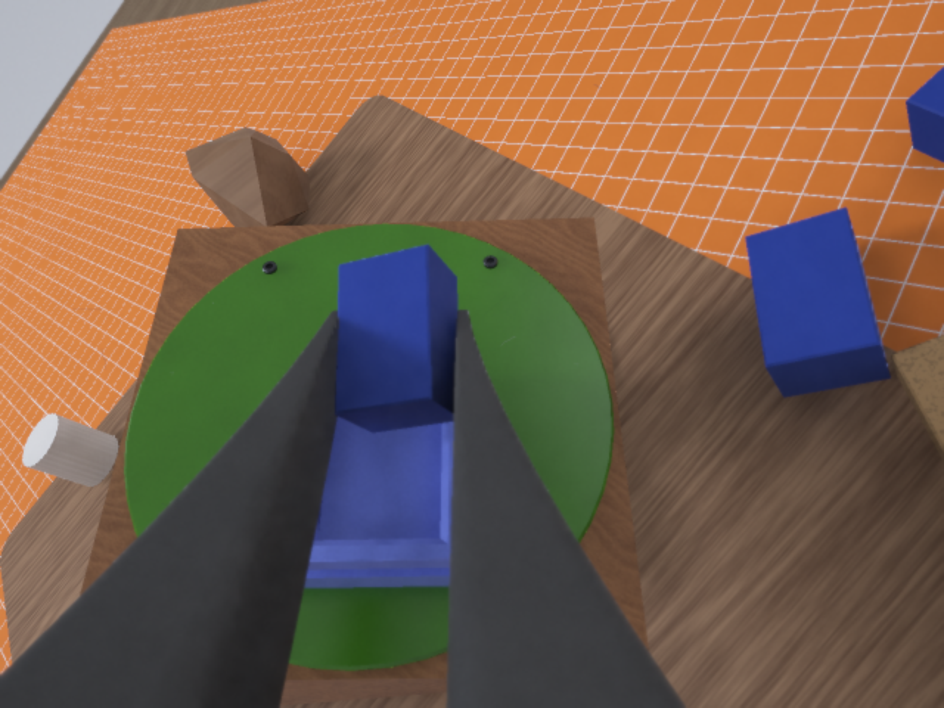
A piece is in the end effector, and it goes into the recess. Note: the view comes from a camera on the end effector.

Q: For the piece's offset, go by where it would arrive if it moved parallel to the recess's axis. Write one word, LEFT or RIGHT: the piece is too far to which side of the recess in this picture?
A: RIGHT

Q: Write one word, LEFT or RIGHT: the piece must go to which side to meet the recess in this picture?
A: LEFT

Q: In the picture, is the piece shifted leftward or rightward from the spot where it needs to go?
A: It's shifted rightward.

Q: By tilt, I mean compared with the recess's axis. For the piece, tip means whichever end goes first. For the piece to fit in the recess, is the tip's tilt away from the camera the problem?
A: Yes

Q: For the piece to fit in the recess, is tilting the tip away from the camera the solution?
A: No

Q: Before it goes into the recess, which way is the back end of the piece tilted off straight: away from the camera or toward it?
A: The back end is tilted 5° toward the camera.

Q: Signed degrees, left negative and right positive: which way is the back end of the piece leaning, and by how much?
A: -21°

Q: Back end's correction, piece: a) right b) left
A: a

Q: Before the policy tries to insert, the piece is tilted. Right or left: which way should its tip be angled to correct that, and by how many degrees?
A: Left, 21 degrees

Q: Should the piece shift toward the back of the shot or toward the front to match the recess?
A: Toward the front
